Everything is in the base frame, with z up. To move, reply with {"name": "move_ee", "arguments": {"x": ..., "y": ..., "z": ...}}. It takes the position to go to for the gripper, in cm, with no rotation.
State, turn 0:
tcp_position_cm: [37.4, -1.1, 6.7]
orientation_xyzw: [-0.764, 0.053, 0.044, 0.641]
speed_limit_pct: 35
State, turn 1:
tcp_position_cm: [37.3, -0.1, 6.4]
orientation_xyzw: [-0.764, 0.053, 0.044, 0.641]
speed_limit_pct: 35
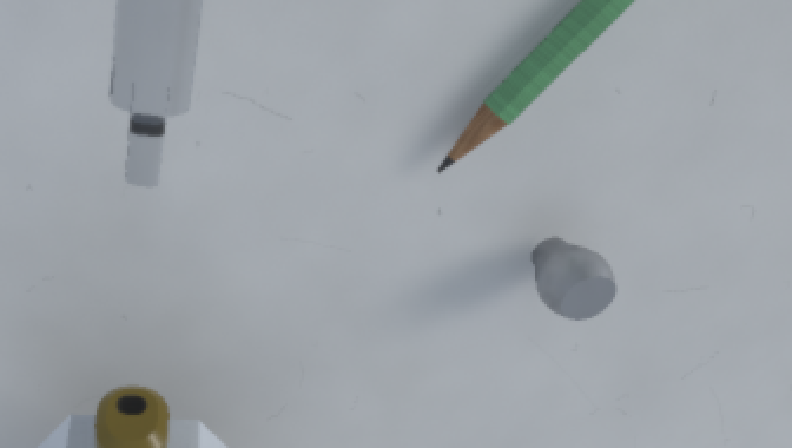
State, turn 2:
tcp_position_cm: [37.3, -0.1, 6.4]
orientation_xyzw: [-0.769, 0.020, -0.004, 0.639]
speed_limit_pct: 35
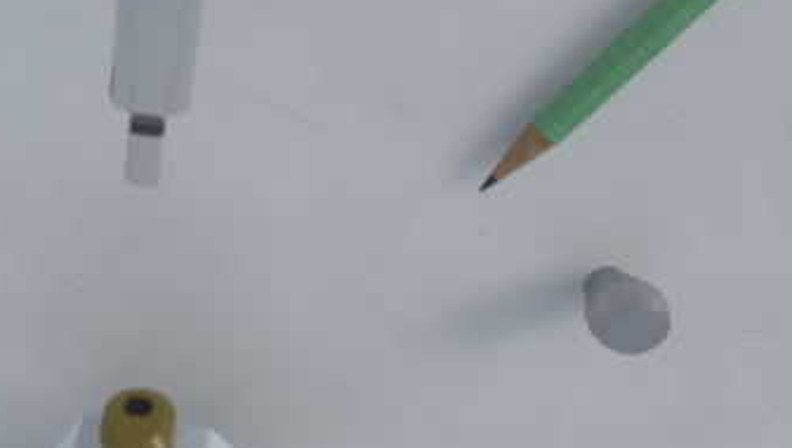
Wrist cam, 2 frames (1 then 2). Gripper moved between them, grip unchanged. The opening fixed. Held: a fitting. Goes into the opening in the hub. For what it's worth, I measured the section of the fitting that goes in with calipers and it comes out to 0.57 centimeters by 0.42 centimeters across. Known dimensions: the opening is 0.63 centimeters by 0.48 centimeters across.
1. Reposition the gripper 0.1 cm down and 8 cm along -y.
{"name": "move_ee", "arguments": {"x": 37.3, "y": -8.1, "z": 6.3}}
